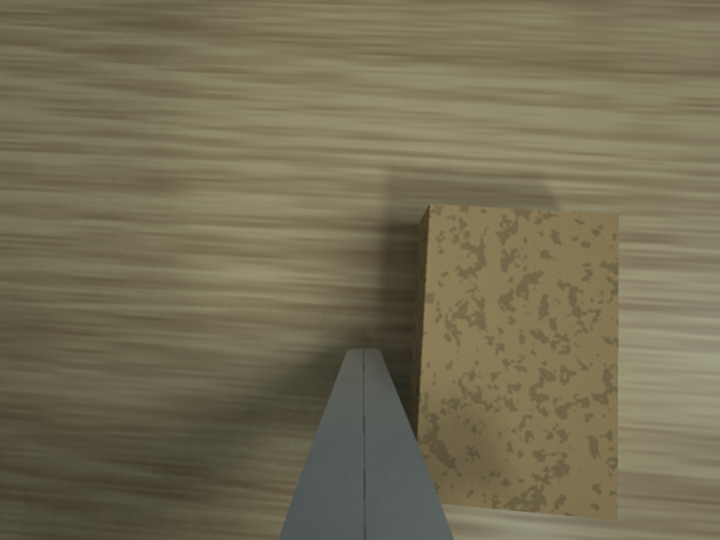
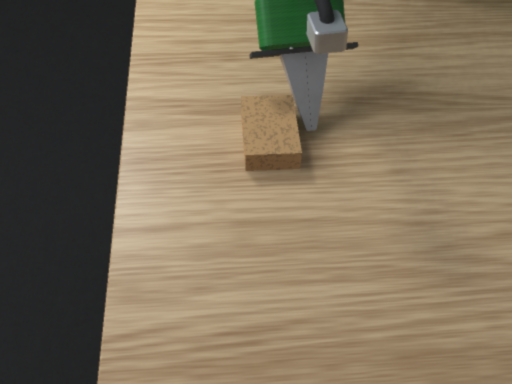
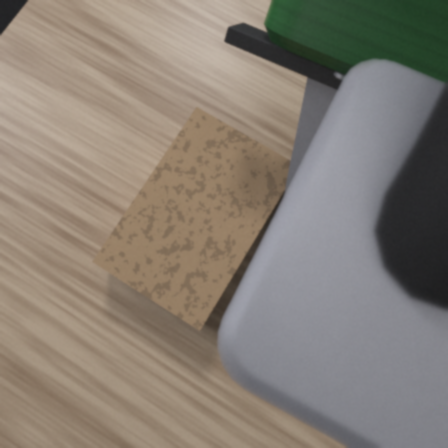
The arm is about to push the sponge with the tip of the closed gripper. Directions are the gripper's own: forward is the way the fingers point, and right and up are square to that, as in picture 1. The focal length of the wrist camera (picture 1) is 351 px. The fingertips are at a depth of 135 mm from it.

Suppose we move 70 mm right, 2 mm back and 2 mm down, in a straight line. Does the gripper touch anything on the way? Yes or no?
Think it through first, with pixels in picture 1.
Path of the gripper's tip: (363, 351) to (549, 352)
Height above the table: 7 mm to 7 mm
After 3 mm, a finger hits the sponge at (417, 435).
Answer: Yes
